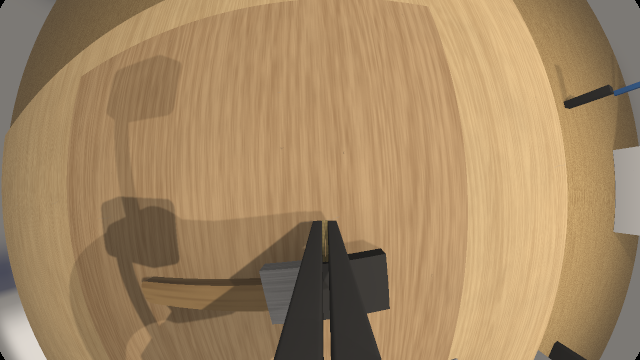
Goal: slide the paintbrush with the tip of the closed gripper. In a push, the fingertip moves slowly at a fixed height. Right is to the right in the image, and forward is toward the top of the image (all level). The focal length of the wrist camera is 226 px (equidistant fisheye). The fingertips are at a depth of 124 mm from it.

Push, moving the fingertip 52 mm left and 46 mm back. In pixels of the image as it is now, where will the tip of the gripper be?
(241, 292)

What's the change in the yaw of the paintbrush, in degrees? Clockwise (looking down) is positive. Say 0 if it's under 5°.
0
